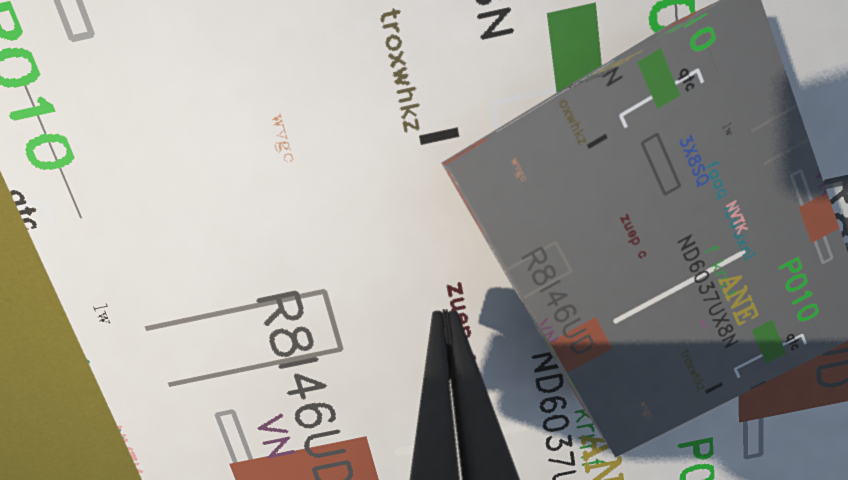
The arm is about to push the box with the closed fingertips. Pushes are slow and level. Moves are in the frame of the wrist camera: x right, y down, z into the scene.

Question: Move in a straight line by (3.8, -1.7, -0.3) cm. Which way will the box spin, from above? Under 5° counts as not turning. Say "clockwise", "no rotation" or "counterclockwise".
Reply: no rotation

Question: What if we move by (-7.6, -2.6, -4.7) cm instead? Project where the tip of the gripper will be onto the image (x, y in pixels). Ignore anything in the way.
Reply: (80, 249)

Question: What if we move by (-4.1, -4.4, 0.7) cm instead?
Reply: (321, 192)
